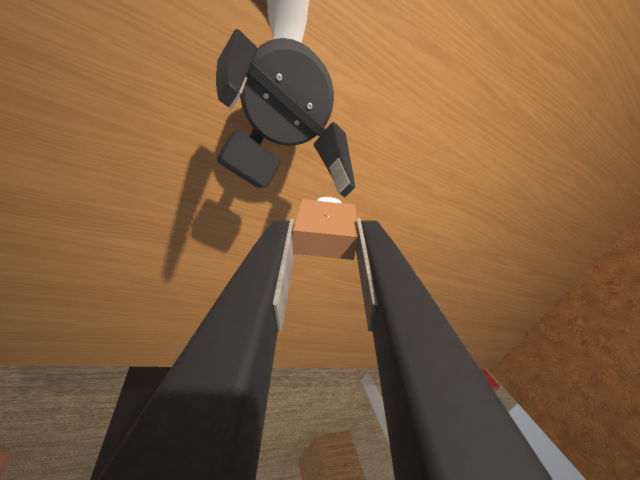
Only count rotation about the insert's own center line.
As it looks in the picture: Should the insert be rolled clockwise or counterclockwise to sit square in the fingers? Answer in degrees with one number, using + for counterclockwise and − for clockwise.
5
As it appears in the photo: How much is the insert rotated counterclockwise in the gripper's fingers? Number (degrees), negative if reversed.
-5
